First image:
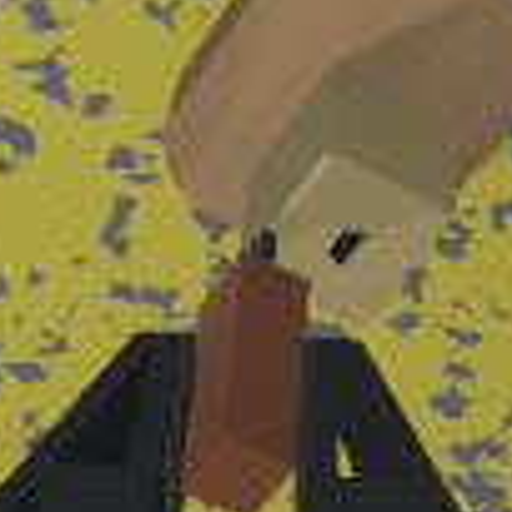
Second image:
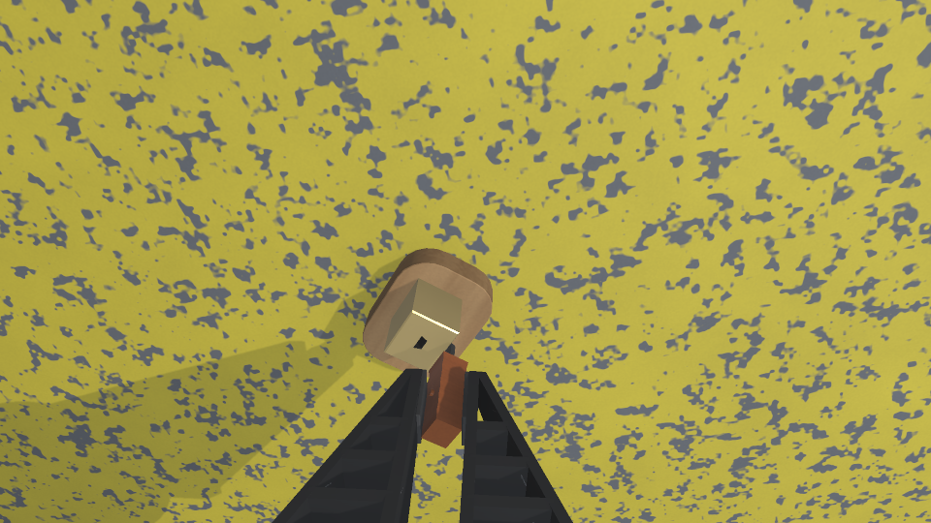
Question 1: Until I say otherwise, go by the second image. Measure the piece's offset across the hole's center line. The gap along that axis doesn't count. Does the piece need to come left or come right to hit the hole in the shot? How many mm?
Left, 8 mm
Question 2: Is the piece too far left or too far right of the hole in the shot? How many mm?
Right, 8 mm
